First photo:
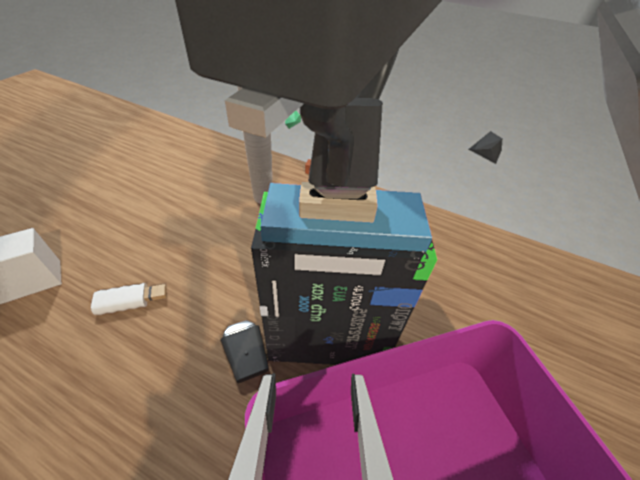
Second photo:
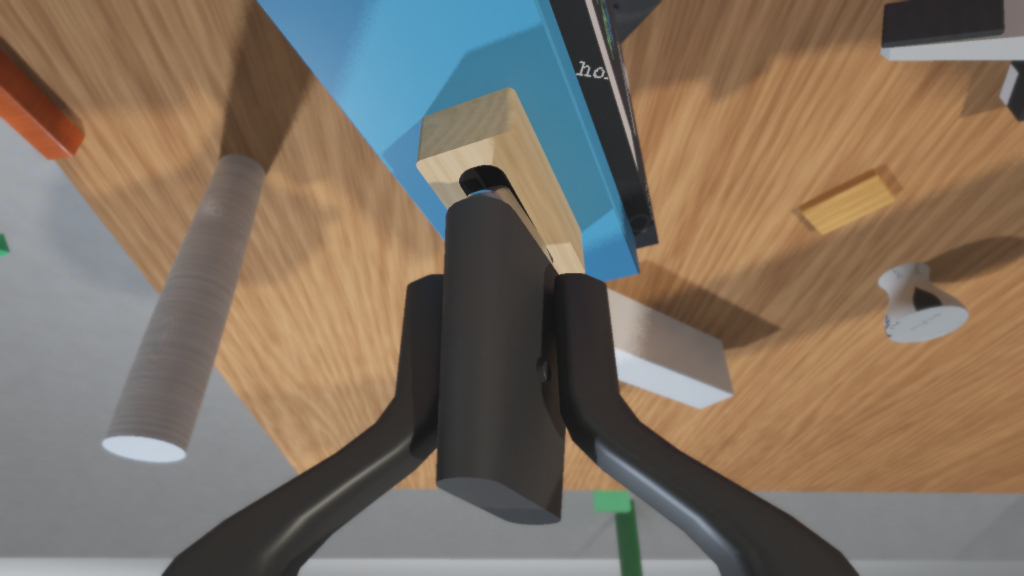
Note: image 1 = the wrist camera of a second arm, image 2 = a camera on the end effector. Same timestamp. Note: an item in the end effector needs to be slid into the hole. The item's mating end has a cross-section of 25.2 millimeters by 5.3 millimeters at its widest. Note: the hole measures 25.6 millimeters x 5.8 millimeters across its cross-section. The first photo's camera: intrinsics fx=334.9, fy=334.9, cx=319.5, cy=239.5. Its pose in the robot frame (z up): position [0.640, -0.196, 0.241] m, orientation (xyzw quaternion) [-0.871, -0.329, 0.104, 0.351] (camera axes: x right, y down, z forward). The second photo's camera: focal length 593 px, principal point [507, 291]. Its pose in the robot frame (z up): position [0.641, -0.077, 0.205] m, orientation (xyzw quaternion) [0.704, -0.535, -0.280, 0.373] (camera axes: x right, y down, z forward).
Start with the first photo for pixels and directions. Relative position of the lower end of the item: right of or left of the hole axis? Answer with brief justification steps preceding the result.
Leading end at [341, 196], hole at [338, 194]
Gap along the axis ≈ 0.3 mm
Pushed straight in, it lands at [341, 196]
Its miss has a component of 3.3 px right
Scale that way ≈ 2.21 px/mm
Offset = 3.3 / 2.21 = 1.5 mm
=> right
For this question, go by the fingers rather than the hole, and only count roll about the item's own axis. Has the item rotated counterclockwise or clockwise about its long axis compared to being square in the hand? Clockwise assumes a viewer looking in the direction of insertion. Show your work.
Across its leading end, its midline runs from [324, 195] to [358, 196]
Square in the fingers, that would run from [325, 191] to [358, 201]
So it's rolled about 25° counterclockwise
=> counterclockwise
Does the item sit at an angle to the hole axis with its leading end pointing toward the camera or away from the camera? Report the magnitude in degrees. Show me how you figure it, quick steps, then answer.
If it were straight, the item would be seen about 51° from end-on
It's seen about 54° from end-on
Its back end leans 54 - 51 = 3° away from the camera, so its leading end points toward the camera
=> toward, 3°
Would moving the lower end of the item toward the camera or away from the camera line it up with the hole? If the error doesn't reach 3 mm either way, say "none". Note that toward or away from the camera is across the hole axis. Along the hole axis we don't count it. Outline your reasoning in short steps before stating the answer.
The first photo: leading end at [341, 196], hole at [338, 194]
The second photo: leading end at [517, 218], hole at [510, 225]
Let g be the gap along the axis, d the offset away from the first photo's camera, and s the offset to the right in the first photo
s ≈ 1.5 mm
In the first photo it looks -0.8 mm out along the axis: 0.78 g + 0.63 d = -0.8
In the second photo it looks 1.1 mm across the axis (right is positive): -0.96 d - 0.29 s = 1.1
Solving: g = 0.3 mm, d = -1.6 mm
=> none
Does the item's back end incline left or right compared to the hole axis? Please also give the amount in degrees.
left, 1°
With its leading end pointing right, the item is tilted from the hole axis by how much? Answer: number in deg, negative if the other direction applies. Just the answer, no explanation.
1
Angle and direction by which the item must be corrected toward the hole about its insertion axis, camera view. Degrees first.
3° clockwise
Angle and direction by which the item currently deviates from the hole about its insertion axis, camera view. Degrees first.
3° counterclockwise
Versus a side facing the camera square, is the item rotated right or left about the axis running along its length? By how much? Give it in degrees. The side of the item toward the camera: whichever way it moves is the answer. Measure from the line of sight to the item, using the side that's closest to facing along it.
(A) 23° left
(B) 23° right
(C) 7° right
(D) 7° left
C
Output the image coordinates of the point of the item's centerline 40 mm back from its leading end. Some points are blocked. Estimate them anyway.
[350, 107]
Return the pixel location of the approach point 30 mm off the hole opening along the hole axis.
[345, 134]
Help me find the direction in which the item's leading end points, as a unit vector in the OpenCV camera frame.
[-0.04, 0.72, 0.69]
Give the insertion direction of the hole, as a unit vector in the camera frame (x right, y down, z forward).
[-0.05, 0.68, 0.73]
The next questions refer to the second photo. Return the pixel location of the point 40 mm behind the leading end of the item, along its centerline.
[504, 483]
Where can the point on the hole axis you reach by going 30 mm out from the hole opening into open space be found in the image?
[512, 403]
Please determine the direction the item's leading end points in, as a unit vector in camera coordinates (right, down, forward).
[0.05, -0.84, 0.53]
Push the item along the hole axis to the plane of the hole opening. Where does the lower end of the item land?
[517, 217]
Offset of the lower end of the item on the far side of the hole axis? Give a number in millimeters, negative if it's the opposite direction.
-1.9
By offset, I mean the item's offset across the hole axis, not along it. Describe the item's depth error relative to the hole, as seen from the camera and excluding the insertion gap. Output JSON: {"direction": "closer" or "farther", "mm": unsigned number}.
{"direction": "closer", "mm": 1.9}
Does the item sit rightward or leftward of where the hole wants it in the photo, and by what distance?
Rightward, 1.1 mm
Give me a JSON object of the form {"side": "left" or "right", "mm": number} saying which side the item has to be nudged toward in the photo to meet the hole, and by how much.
{"side": "left", "mm": 1.1}
